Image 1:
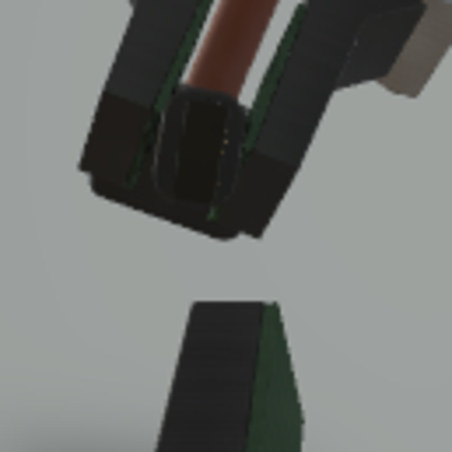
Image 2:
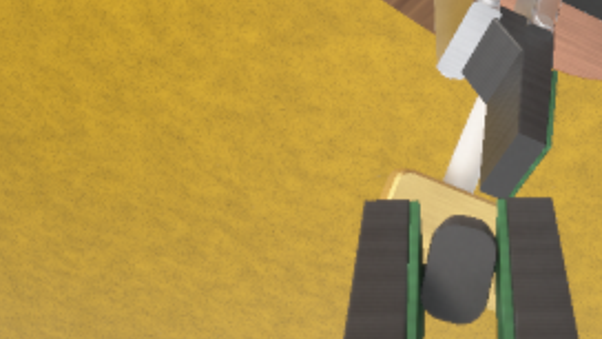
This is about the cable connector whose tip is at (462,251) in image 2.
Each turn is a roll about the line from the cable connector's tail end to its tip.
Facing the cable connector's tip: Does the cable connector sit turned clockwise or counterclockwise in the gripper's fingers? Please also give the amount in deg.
13° counterclockwise
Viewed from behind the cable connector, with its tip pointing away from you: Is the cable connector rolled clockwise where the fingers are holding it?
Yes
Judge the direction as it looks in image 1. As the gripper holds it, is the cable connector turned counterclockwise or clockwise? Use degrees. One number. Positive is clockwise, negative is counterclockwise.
-13
